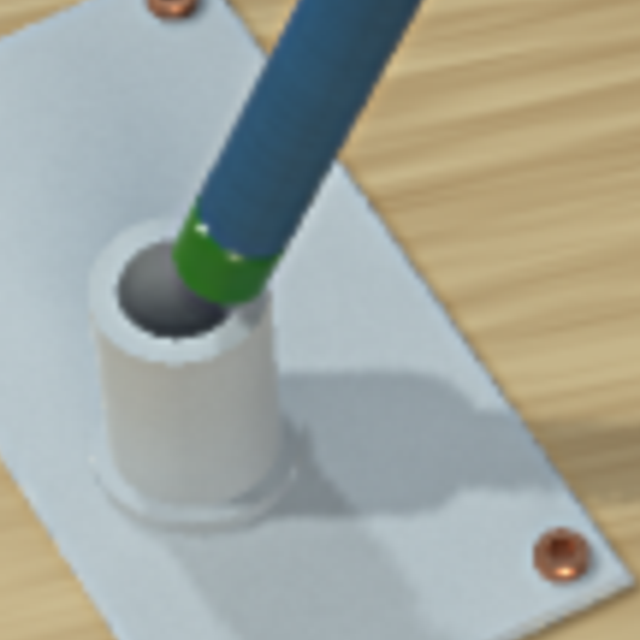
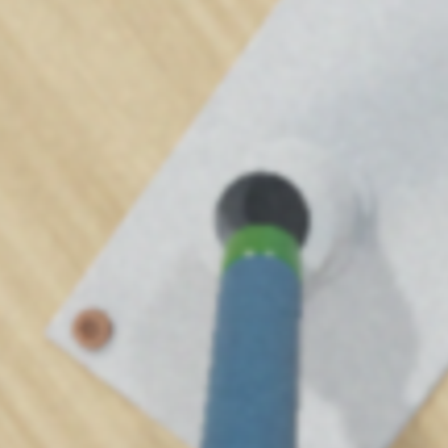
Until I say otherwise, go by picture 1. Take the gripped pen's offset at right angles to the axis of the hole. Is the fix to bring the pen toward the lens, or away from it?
Away from the lens, 2 mm.
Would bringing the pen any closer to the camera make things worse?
Yes
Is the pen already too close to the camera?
Yes
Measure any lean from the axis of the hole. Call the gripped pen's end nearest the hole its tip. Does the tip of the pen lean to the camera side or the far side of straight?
It leans to the far side, by 4.0°.
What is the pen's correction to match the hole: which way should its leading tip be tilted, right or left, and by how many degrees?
Right, 20.7 degrees
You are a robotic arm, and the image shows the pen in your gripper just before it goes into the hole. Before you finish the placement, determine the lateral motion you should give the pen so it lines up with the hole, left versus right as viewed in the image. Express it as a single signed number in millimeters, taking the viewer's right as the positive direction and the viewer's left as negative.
-4 mm
